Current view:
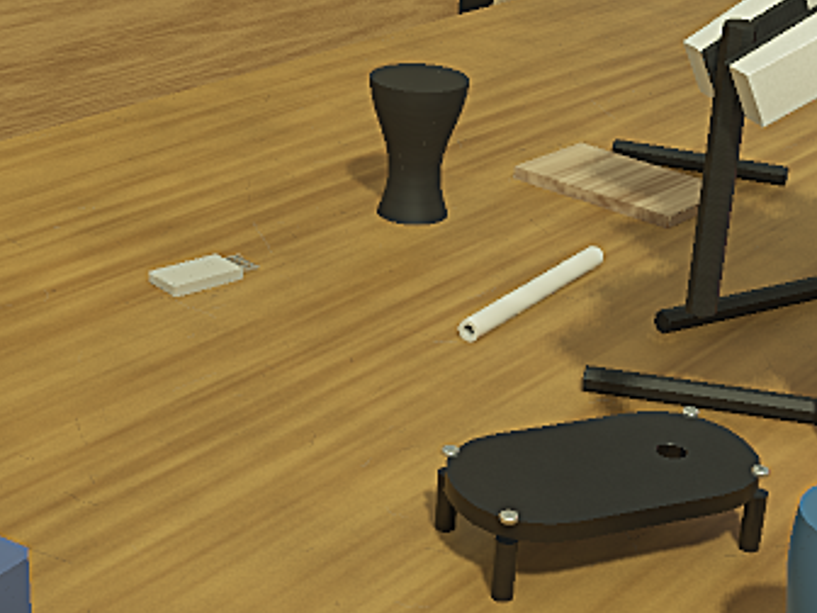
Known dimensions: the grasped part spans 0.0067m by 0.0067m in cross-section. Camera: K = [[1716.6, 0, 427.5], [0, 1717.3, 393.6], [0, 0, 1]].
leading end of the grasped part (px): [700, 311]
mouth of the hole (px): [671, 450]
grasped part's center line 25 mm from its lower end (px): [715, 205]
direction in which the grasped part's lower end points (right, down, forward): [-0.06, 0.89, 0.45]
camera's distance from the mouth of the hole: 40.1 cm
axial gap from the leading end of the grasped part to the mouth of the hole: 34.9 mm
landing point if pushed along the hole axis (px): [681, 449]
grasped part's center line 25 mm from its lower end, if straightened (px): [715, 205]

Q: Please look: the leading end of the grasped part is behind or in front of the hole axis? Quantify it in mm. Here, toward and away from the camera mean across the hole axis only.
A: behind, 1.3 mm
